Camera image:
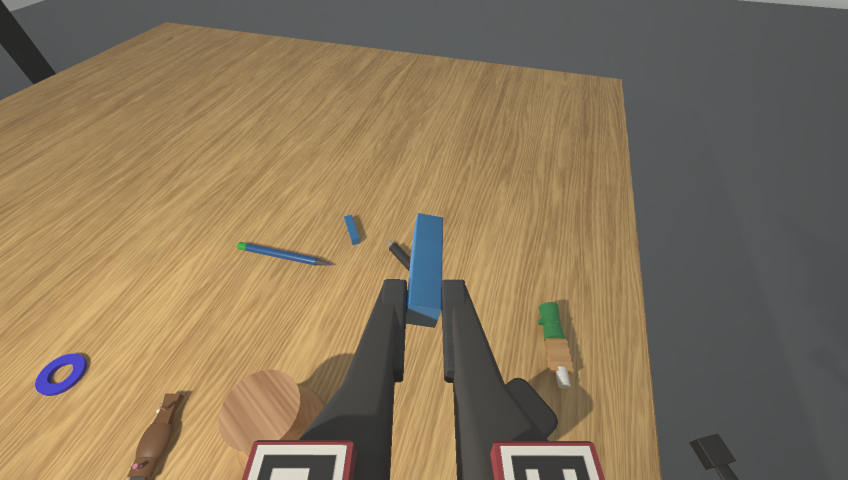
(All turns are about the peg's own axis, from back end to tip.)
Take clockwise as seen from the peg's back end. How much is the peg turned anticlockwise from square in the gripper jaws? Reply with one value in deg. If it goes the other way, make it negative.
-10.4
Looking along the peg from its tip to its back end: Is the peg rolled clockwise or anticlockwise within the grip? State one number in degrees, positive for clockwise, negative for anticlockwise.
-10.4
